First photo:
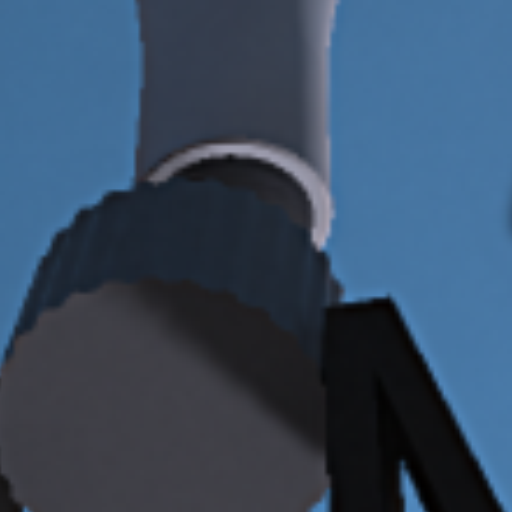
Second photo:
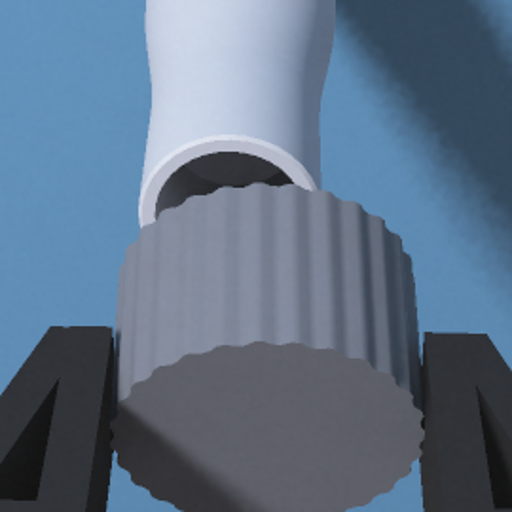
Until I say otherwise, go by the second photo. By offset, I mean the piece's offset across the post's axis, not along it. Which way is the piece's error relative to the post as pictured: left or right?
Right

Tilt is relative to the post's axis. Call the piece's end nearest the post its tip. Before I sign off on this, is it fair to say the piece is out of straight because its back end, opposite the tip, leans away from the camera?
Yes

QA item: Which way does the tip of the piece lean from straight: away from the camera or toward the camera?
The tip leans 15.0° toward the camera.

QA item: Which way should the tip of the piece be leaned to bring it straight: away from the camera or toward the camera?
The tip should be leaned 15.0° away from the camera.
